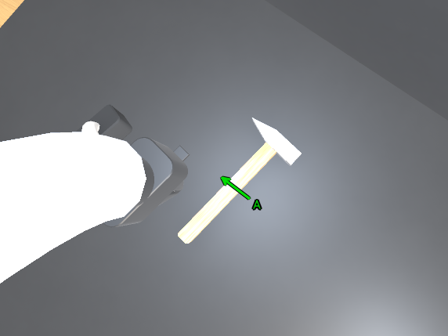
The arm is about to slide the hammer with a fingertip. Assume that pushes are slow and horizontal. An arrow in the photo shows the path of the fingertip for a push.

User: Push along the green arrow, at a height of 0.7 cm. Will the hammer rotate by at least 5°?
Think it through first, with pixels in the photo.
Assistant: The push goes from (248, 198) to (222, 178).
In the photo, it goes mostly left.
The center of mass is at (272, 149).
The push's line passes below the center of mass.
Pushing left, below the center of mass, turns it clockwise.
Answer: Yes
